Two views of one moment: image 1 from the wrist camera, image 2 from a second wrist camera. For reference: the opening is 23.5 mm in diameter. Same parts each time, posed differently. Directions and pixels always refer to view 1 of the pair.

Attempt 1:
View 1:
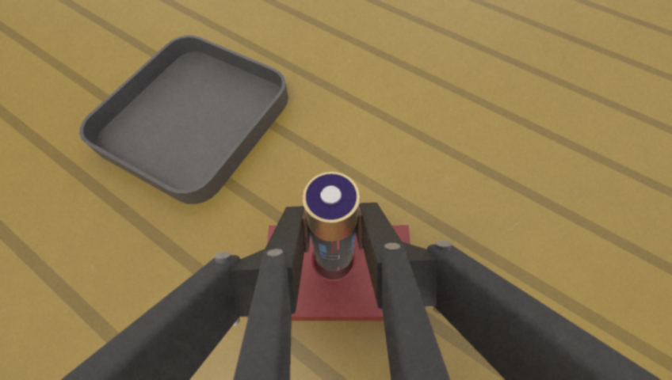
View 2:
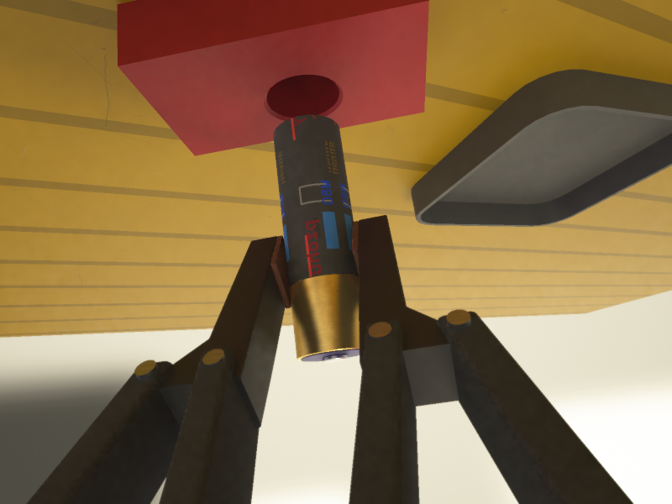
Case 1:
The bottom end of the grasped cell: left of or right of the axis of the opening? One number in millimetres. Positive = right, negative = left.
0.5
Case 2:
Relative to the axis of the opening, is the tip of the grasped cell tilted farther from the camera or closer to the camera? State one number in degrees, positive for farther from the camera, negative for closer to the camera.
0

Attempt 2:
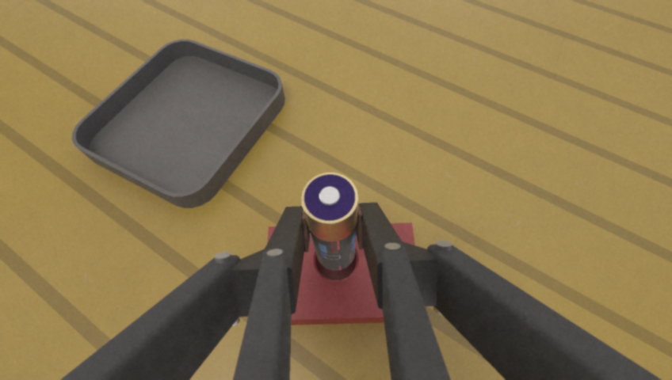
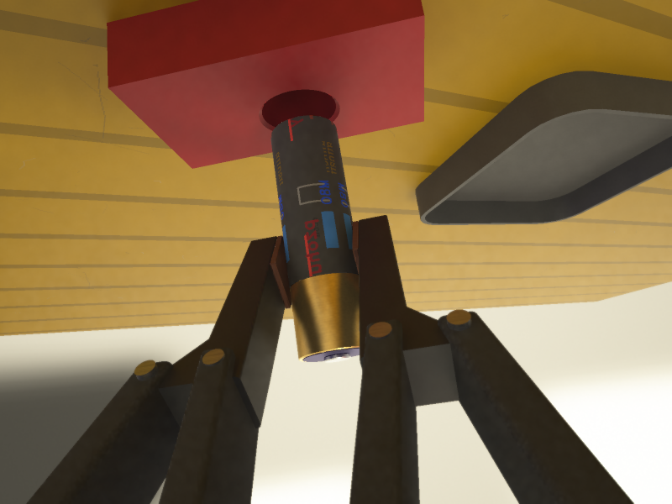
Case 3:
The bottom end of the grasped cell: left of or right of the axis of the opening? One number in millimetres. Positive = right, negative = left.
-0.1
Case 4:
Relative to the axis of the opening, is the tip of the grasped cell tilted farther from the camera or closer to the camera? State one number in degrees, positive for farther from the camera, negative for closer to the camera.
2
